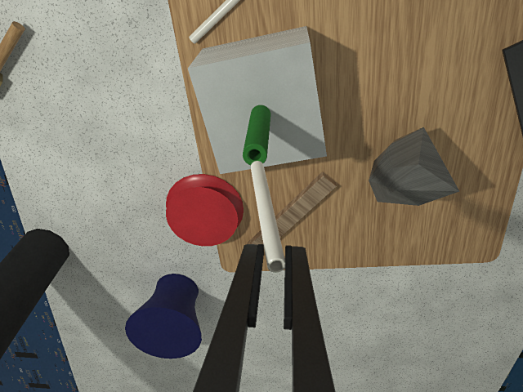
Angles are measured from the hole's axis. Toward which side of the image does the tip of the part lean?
Left
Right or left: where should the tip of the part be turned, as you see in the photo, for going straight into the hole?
right
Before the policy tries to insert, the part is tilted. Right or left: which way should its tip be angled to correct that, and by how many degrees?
Right, 9 degrees
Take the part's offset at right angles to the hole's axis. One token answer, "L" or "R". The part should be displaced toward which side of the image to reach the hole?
L
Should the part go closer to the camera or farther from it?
Farther
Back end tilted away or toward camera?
toward
